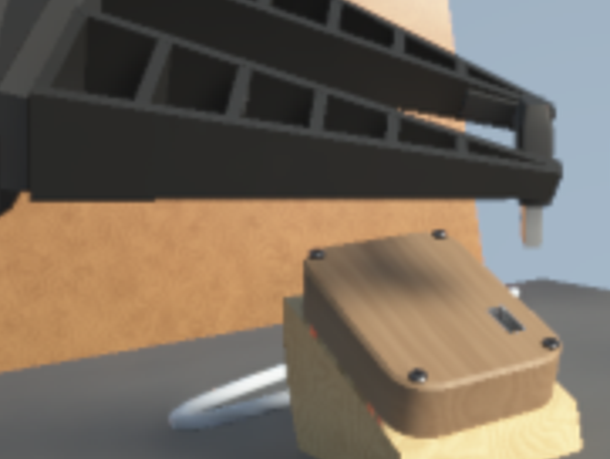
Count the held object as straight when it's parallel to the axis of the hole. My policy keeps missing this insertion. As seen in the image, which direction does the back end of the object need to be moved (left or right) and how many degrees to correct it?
Right, 6 degrees
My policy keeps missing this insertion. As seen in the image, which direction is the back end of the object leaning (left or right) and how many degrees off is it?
Left, 6 degrees
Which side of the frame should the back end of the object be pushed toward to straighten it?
Right
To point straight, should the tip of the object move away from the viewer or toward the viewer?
away
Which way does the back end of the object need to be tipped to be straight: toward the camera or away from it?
The back end needs to be tipped toward the camera.
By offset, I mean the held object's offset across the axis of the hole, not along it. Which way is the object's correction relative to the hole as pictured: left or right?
Left
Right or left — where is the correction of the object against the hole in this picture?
Left
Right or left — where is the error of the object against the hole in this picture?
Right
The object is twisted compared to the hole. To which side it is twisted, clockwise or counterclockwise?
Clockwise
